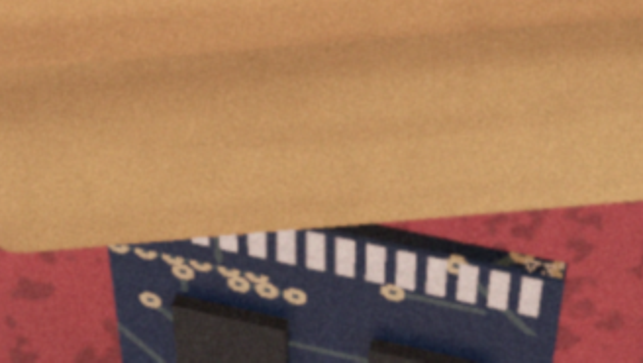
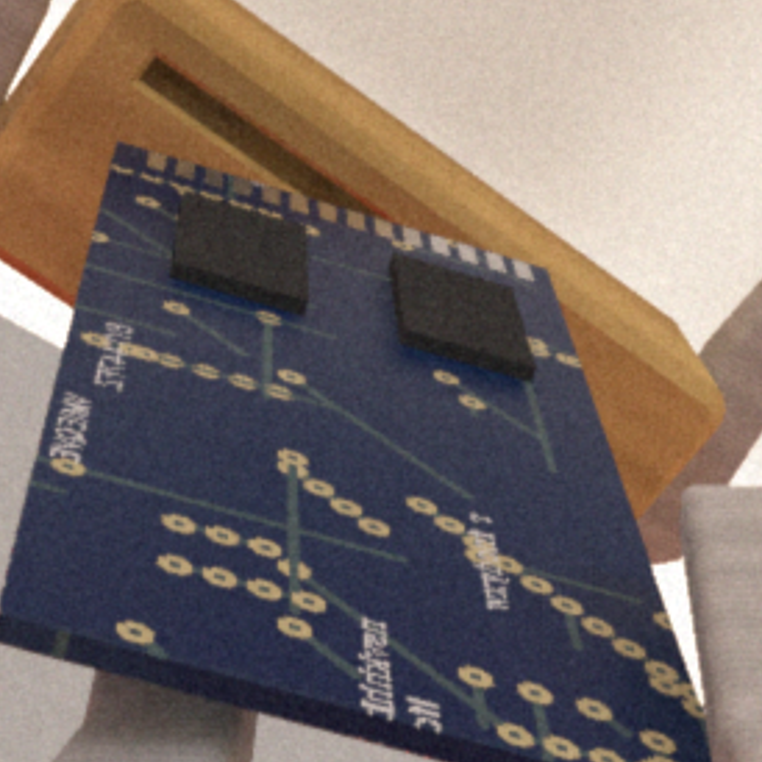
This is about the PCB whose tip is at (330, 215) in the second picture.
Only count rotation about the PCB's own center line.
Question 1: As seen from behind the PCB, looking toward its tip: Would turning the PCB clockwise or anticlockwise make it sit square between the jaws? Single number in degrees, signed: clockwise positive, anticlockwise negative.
-20
